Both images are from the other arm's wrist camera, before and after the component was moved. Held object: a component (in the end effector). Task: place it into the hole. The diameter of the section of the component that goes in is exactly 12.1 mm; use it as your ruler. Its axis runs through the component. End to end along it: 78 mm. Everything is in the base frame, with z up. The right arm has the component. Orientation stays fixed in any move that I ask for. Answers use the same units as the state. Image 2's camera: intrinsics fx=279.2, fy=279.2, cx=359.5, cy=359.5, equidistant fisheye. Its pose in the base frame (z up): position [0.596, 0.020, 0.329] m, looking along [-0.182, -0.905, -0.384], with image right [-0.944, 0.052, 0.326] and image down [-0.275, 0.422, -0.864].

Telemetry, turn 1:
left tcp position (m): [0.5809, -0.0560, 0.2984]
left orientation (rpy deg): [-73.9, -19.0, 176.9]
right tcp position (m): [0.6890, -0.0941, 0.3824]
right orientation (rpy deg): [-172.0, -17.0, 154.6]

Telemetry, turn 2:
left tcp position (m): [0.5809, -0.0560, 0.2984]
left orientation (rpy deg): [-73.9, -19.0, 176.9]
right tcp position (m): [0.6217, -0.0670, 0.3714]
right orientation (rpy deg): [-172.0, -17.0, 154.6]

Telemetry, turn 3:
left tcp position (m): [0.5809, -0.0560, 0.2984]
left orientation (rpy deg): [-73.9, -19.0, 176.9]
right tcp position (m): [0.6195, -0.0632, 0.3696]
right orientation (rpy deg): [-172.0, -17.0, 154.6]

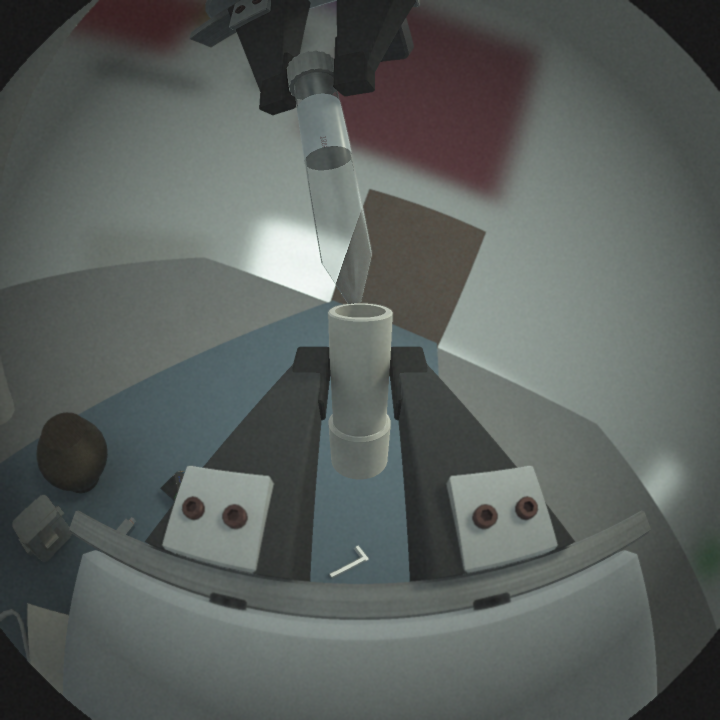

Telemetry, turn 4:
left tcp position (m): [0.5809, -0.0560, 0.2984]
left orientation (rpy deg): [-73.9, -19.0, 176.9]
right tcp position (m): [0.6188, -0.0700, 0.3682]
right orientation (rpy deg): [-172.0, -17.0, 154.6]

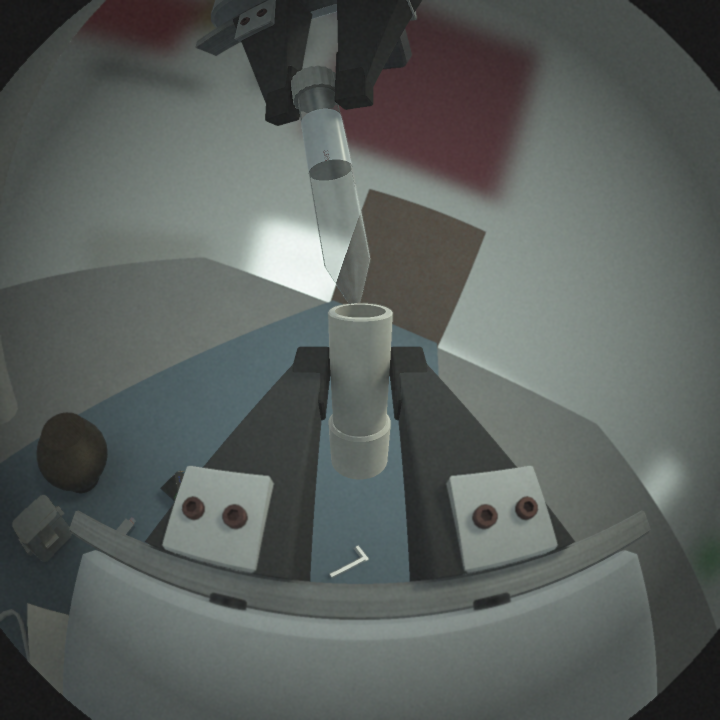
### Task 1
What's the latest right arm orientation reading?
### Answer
[-172.0, -17.0, 154.6]

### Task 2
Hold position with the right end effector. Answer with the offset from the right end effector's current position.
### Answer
[0.0000, 0.0000, 0.0000]
